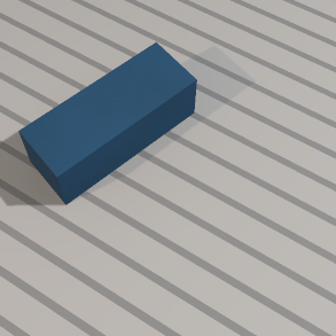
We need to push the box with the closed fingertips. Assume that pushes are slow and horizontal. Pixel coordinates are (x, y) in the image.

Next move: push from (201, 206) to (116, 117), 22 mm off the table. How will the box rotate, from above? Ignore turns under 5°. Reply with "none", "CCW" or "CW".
none
